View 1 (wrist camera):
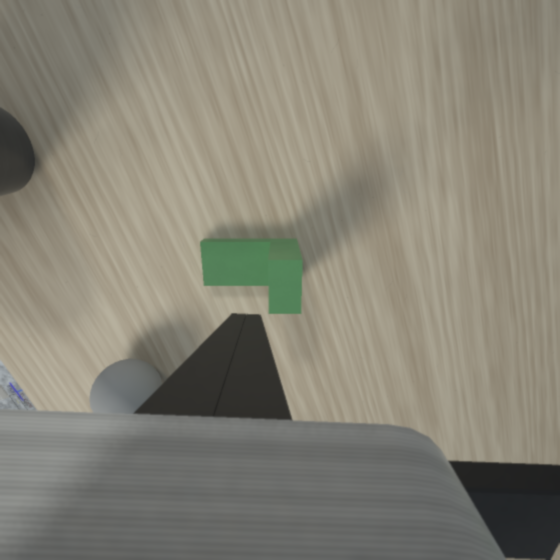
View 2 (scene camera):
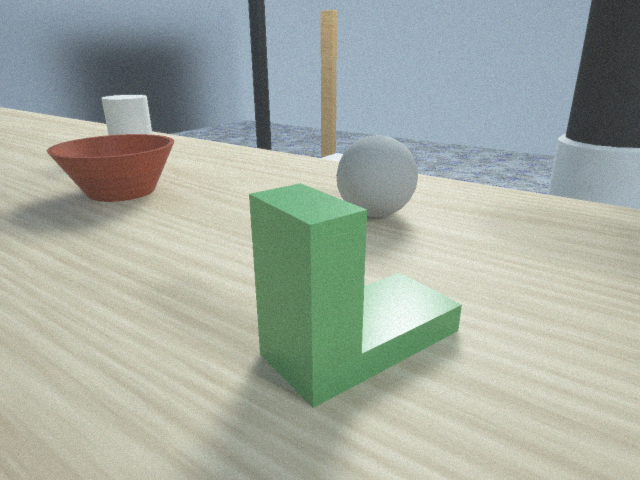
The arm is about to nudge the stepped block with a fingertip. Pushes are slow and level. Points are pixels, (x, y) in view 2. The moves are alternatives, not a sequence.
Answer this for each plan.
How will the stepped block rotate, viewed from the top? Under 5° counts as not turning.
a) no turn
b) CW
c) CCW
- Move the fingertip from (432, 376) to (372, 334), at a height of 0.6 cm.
c
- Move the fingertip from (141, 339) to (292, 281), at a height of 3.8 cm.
a
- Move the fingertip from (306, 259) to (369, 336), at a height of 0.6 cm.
b
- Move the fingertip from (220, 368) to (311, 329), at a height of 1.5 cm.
a
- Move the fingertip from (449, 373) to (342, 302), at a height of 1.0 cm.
c
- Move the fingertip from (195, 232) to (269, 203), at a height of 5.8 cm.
b
